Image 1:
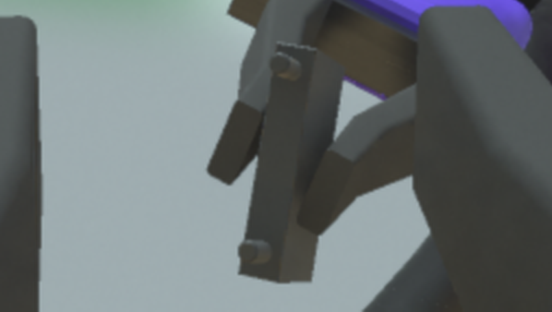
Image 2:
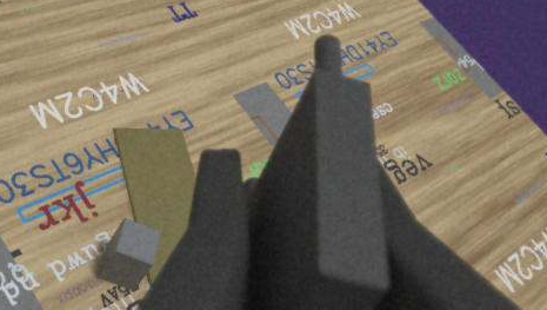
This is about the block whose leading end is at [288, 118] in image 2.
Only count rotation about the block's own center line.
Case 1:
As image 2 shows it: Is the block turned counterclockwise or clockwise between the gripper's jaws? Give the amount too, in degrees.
Clockwise, 18 deg

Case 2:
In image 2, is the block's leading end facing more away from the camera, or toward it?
Away
